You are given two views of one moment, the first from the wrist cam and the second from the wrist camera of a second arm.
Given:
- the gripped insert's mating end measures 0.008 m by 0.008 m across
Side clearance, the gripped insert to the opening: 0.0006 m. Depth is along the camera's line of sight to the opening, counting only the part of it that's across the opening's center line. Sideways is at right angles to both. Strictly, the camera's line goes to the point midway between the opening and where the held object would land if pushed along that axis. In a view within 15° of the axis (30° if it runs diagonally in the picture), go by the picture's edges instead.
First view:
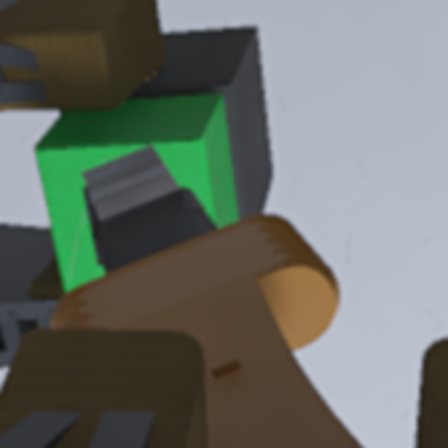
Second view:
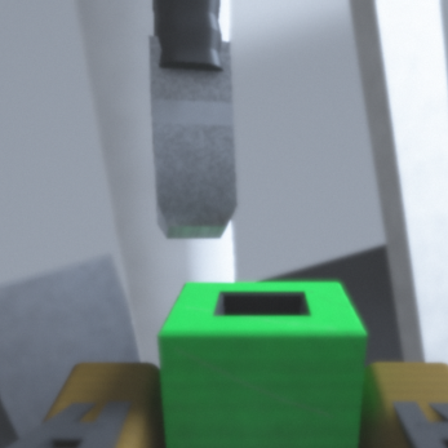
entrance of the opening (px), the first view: (131, 224)

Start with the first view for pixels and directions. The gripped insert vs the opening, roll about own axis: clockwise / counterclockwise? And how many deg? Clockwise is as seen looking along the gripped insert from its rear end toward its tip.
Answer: 11.8° counterclockwise

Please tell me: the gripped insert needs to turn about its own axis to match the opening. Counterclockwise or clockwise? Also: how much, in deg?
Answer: 11.8° clockwise
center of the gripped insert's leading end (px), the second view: (195, 233)
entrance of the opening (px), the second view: (262, 302)

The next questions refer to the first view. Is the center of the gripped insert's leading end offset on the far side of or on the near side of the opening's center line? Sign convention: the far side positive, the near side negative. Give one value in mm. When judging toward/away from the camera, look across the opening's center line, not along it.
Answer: -7.2

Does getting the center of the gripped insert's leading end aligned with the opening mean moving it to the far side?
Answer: yes
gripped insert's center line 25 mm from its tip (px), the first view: (168, 267)
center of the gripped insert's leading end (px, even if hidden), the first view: (127, 187)
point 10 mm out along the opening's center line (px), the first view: (112, 260)

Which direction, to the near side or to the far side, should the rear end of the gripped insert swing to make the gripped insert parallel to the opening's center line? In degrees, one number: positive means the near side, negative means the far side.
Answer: -14.5

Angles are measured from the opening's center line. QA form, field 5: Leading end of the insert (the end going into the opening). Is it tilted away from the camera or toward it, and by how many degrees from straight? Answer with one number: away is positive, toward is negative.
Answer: 14.5°
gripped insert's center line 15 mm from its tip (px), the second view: (188, 89)
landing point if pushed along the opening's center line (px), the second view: (199, 296)
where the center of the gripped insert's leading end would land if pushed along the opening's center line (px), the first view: (140, 164)
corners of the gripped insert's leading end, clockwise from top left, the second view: (168, 226), (227, 226), (220, 238), (166, 238)
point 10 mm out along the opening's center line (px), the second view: (262, 207)
